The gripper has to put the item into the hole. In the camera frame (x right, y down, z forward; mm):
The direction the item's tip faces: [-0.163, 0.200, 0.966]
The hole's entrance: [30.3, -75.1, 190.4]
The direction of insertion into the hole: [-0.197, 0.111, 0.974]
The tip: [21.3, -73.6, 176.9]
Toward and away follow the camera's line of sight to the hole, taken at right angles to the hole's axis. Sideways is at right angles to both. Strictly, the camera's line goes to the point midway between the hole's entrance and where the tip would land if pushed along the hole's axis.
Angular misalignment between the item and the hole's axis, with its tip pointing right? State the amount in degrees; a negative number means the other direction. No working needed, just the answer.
4
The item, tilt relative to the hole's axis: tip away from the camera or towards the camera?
towards
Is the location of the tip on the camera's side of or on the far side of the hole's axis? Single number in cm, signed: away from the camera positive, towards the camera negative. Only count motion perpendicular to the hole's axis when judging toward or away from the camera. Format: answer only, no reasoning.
-0.9
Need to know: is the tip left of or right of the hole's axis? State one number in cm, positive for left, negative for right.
0.8
